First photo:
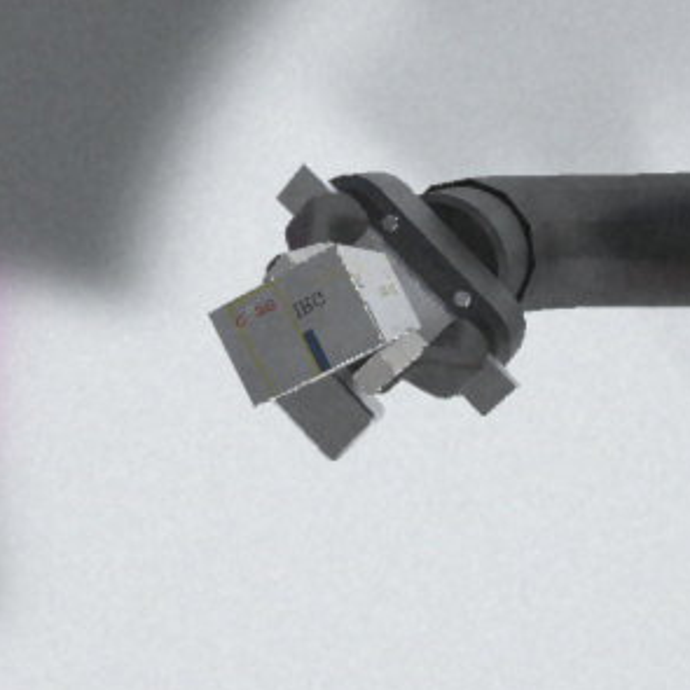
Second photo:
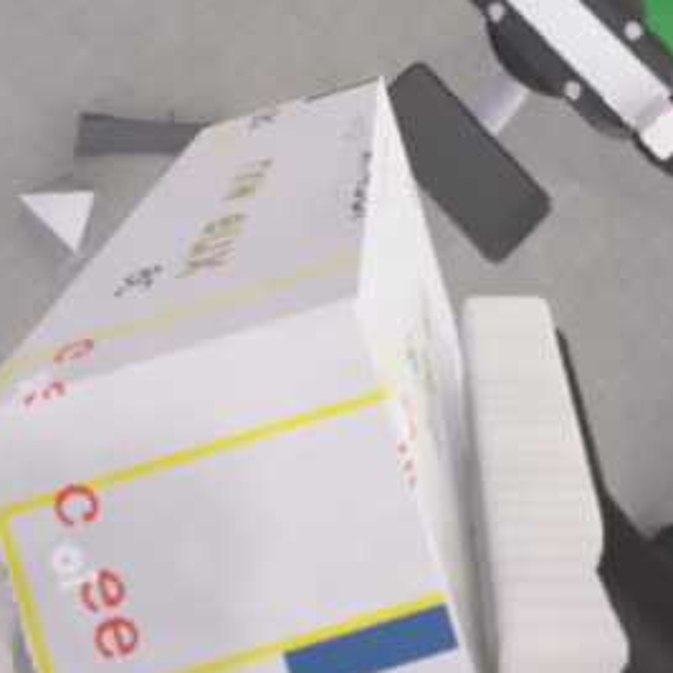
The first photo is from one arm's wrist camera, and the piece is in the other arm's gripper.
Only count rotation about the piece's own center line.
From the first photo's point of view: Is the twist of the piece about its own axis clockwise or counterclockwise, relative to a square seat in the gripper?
Clockwise

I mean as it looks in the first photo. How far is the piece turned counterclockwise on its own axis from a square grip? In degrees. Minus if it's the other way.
-17

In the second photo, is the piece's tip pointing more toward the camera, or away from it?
Away

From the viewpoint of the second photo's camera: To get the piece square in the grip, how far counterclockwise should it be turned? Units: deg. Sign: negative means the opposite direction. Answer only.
-17

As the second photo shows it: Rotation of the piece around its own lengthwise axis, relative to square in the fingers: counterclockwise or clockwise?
Counterclockwise
